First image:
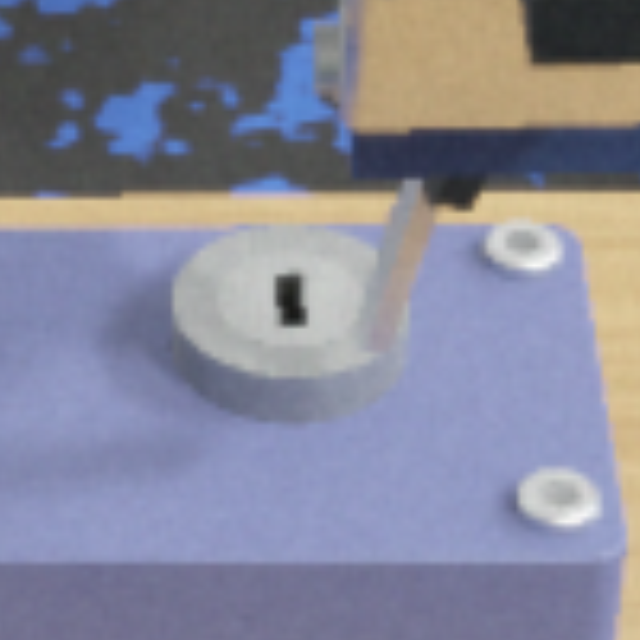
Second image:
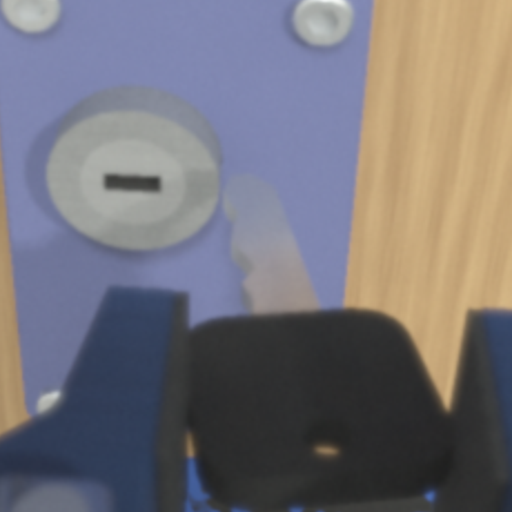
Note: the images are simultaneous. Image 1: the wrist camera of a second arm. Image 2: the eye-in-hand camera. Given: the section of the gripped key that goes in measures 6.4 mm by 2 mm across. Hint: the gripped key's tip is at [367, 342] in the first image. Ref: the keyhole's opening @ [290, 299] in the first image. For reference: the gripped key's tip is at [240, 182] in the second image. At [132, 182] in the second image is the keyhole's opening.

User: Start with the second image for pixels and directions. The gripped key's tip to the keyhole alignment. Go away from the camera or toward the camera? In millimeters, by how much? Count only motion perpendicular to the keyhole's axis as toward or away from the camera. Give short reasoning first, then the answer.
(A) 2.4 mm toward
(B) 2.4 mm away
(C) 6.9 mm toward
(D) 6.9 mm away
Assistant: The second image: tip at [240, 182], keyhole at [132, 182]
The first image: tip at [367, 342], keyhole at [290, 299]
Let g be the gap along the axis, d the offset away from the second image's camera, and s the offset to the right in the second image
s ≈ 12.0 mm
In the second image it looks -2.3 mm out along the axis: 0.62 g + 0.78 d - 0.06 s = -2.3
In the first image it looks 6.4 mm across the axis (right is positive): -1.0 d - 0.04 s = 6.4
Solving: g = 6.1 mm, d = -6.9 mm
Final answer: D
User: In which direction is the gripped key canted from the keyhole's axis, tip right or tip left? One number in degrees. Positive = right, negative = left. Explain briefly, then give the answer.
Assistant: Tip at [240, 182]
30 mm back along its center line: [294, 351]
If it were straight, that would be at [224, 395]
The difference has a component of 61.3 px right
At about 11.62 px/mm, that's 61.3 / 11.62 = 5.3 mm
Its back end leans asin(5.3 / 30) = 10° that way, so its tip points left
Final answer: -10
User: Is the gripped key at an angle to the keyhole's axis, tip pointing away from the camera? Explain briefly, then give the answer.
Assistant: Tip at [240, 182]
30 mm back along its center line: [294, 351]
If it were straight, that would be at [224, 395]
The difference has a component of 44.8 px toward the camera
At about 8.32 px/mm, that's 44.8 / 8.32 = 5.4 mm
Its back end leans asin(5.4 / 30) = 10° that way, so its tip points away from the camera
Final answer: Yes
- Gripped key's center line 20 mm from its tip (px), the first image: [421, 187]
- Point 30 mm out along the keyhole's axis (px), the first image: [300, 15]
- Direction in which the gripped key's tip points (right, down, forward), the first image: [-0.10, 0.62, 0.78]
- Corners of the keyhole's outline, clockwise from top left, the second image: [103, 173], [161, 176], [161, 192], [104, 189]
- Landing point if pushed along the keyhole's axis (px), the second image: [242, 149]
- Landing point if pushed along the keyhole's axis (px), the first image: [365, 397]
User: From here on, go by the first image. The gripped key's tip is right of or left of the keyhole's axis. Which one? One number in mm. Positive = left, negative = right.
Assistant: -6.5
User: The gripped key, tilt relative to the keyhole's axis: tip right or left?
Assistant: Left
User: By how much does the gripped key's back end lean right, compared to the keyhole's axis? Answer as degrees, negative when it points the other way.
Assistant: 10
